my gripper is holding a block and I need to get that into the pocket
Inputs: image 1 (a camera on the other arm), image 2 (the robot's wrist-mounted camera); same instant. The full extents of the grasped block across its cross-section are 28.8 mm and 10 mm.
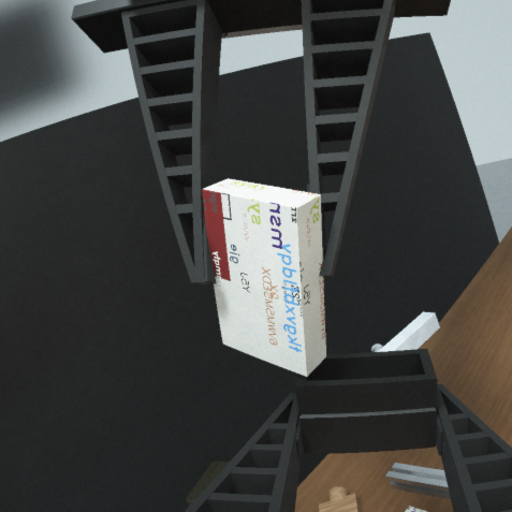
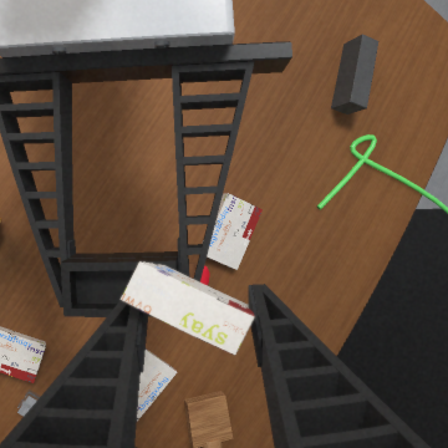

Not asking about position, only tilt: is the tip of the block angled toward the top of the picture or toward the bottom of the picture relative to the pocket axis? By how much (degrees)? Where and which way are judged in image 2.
10° down

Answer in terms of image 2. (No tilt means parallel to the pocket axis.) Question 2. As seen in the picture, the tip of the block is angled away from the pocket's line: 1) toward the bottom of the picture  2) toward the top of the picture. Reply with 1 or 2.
1

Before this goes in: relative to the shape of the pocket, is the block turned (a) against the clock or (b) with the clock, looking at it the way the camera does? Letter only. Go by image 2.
b

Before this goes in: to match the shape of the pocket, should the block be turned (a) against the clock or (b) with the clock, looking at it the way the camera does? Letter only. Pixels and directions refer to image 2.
a

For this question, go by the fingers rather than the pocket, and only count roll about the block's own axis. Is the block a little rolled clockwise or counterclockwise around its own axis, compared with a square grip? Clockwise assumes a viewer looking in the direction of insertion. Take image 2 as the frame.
clockwise

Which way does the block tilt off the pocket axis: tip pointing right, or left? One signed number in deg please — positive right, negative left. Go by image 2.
3

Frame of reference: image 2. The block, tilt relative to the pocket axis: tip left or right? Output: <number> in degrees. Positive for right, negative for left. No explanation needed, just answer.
3

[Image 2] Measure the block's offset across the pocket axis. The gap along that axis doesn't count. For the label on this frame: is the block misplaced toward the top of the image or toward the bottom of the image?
Bottom

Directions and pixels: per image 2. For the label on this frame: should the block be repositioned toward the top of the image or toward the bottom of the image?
Top
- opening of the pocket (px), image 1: (365, 367)
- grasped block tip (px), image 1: (273, 351)
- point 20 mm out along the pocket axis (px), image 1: (361, 300)
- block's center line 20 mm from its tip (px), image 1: (266, 289)
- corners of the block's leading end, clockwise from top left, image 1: (223, 344), (244, 327), (326, 356), (307, 377)
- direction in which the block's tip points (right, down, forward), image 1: [0.00, 0.95, 0.32]
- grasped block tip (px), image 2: (200, 300)
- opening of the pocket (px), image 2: (118, 289)
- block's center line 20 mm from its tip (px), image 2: (195, 303)
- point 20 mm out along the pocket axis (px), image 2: (108, 303)
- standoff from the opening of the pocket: 5 mm
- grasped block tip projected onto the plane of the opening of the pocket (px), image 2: (200, 297)
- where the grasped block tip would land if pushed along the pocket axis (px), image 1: (275, 365)

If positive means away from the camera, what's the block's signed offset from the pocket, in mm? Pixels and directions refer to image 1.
+6 mm
